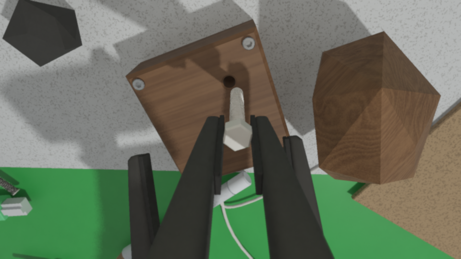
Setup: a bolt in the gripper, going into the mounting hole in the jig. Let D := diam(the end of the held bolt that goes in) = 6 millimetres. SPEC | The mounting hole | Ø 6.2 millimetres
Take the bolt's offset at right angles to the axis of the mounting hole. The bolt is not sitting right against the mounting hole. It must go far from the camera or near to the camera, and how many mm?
Near to the camera, by 2.2 mm.

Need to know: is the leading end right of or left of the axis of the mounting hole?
Right

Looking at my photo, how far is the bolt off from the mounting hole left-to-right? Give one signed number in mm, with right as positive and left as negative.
+3.7 mm
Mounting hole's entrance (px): (229, 82)
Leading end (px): (236, 93)
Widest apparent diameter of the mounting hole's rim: 13 px
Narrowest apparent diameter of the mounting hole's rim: 12 px
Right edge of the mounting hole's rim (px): (235, 82)
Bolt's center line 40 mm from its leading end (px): (237, 136)
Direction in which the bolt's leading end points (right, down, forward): [0.01, -0.48, 0.88]
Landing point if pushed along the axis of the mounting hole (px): (236, 86)
